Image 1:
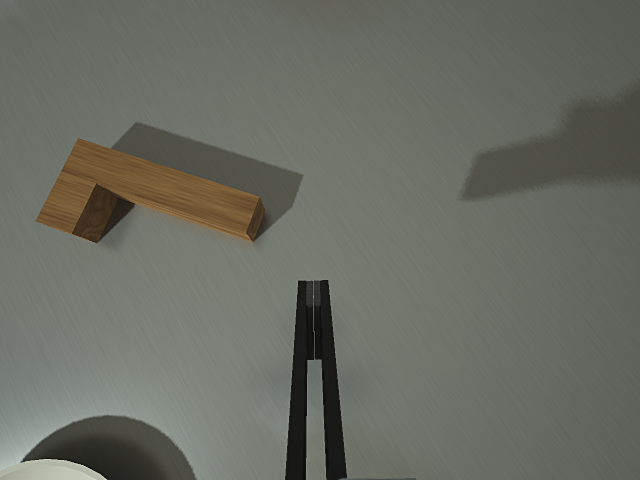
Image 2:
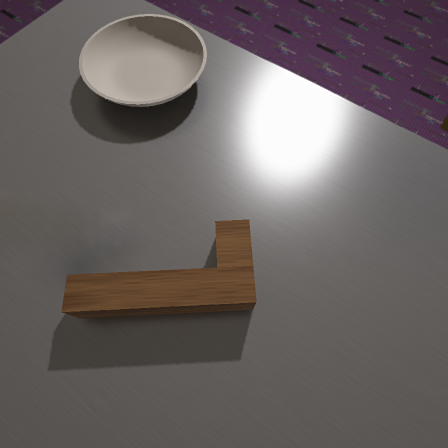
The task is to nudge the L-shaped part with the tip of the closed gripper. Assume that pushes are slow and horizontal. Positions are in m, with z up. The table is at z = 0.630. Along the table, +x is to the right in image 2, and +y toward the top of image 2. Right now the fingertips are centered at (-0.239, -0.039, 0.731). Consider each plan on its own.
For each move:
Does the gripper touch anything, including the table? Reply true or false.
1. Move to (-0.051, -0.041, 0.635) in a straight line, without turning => true
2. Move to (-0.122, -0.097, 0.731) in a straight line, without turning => false
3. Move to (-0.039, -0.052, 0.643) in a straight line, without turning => true
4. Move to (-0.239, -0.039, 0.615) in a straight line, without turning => true
